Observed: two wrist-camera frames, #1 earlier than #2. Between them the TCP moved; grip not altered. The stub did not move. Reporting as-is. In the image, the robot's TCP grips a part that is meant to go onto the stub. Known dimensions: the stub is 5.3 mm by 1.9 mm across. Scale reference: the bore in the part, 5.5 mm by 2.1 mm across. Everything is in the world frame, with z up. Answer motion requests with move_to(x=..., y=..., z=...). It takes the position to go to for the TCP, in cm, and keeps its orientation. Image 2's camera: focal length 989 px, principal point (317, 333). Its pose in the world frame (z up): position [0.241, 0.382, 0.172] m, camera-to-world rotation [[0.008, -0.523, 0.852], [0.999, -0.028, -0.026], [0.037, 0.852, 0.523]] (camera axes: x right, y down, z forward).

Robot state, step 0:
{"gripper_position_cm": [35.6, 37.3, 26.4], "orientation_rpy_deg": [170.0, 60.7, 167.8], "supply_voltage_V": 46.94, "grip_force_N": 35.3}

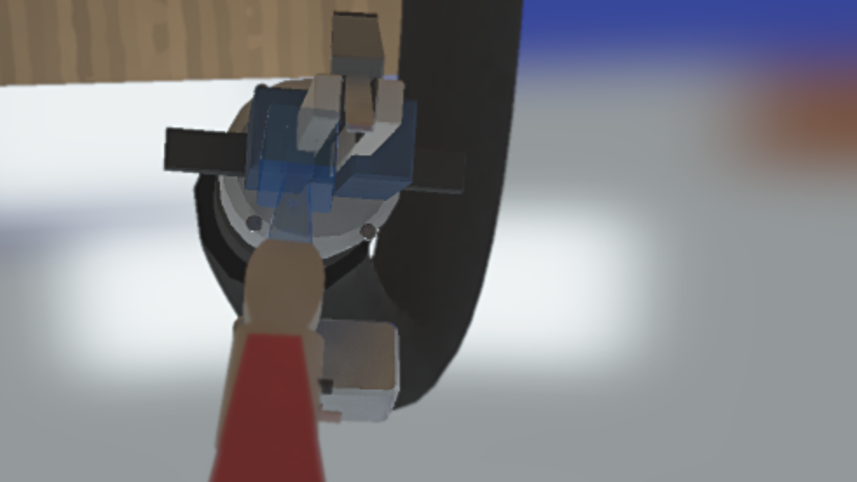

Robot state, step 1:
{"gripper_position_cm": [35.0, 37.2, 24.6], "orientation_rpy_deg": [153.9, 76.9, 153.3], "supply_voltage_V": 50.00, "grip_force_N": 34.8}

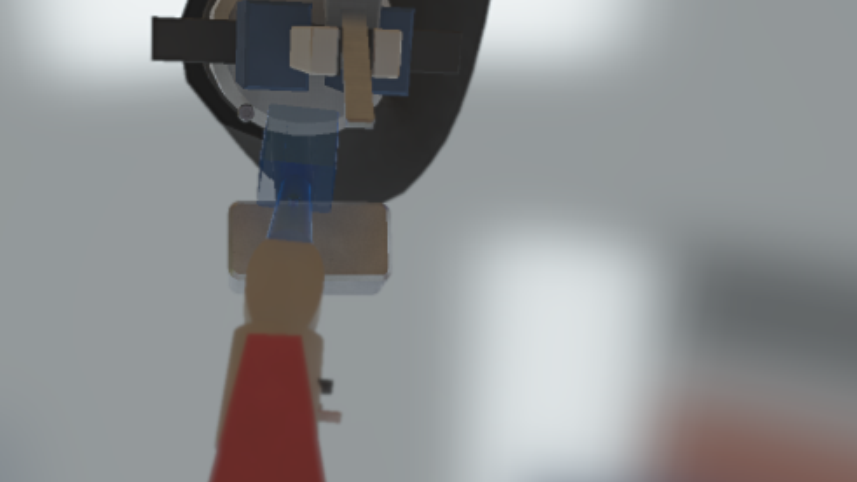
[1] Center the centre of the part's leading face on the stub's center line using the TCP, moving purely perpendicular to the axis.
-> move_to(x=35.0, y=38.3, z=24.6)
